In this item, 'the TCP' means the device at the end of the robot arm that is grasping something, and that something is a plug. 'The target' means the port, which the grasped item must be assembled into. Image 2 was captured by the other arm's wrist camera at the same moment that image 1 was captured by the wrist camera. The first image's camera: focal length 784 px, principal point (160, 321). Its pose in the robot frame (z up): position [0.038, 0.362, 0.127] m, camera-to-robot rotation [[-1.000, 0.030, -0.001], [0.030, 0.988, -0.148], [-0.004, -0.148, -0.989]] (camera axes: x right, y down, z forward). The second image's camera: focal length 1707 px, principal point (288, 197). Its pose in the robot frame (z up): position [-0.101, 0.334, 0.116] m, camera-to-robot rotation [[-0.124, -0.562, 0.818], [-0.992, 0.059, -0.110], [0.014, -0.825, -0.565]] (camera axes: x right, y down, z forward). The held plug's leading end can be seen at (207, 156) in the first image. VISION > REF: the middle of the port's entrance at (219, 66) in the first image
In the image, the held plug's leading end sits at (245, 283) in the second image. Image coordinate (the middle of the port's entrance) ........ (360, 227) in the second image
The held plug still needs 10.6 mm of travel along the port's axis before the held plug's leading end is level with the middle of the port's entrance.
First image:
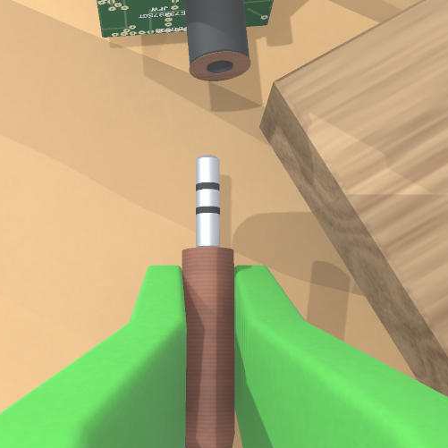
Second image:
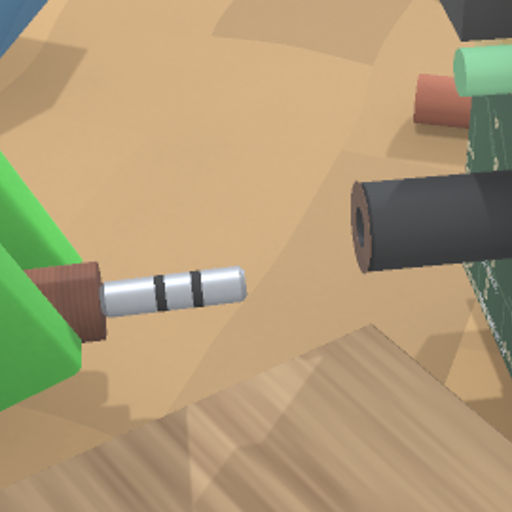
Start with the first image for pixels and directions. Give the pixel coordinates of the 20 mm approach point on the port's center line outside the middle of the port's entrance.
(232, 203)

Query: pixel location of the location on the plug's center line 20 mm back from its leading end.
(208, 291)

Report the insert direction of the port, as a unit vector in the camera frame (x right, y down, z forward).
[-0.08, -0.99, 0.15]

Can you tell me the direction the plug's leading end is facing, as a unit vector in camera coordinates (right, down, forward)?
[0.00, -1.00, 0.06]

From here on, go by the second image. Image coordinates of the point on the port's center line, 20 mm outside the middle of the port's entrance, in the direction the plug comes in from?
(148, 246)

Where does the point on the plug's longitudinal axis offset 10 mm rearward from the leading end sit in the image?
(142, 295)

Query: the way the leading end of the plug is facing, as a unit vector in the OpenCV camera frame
[0.99, -0.12, 0.03]

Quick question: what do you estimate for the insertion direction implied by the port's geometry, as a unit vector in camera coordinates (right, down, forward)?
[0.99, -0.09, 0.15]

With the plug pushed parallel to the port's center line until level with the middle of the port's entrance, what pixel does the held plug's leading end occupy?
(353, 272)

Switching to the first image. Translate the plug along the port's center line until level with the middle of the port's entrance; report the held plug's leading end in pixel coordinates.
(201, 89)

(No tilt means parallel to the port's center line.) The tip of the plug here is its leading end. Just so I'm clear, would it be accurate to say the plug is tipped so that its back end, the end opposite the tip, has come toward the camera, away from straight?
No

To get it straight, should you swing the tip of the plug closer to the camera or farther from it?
farther

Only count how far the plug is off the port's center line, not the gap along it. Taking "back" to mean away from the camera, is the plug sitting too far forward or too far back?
too far back

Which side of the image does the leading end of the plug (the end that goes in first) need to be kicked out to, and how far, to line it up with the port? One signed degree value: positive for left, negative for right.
5°

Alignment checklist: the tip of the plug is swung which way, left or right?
right

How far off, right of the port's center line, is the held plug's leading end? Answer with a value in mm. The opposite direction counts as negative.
-3
